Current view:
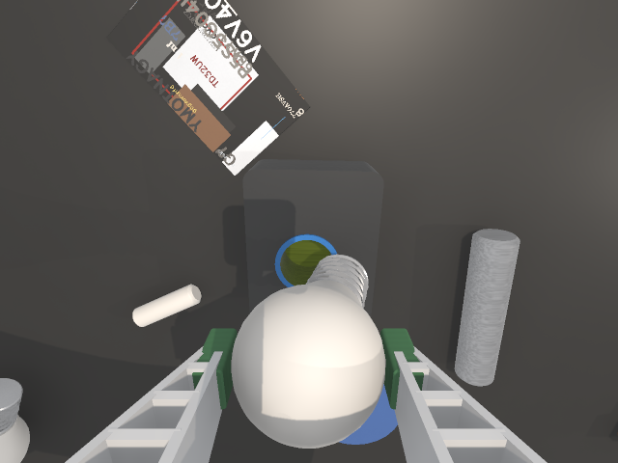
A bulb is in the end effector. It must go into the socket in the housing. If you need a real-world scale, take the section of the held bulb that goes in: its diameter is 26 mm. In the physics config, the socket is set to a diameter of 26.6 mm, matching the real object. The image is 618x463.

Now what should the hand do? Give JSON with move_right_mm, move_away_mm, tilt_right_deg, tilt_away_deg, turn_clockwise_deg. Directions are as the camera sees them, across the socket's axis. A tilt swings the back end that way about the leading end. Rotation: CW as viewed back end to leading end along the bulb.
{"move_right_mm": -15.7, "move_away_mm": -2.1, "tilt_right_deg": 15, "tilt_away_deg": 0, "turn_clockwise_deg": 0}

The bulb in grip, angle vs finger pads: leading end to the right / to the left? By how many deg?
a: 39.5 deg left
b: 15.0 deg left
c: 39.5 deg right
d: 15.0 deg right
d

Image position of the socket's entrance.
(307, 265)

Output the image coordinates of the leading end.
(341, 278)

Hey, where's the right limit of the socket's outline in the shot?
(334, 263)

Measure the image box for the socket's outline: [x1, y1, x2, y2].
[280, 240, 334, 288]

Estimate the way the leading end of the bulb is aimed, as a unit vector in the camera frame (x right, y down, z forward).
[0.26, -0.36, 0.90]

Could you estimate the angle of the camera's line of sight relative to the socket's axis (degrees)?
25.3 deg

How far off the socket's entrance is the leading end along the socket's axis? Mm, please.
12.6 mm

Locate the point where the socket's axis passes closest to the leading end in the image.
(306, 276)

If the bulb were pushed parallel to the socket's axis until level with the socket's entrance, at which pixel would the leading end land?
(339, 266)
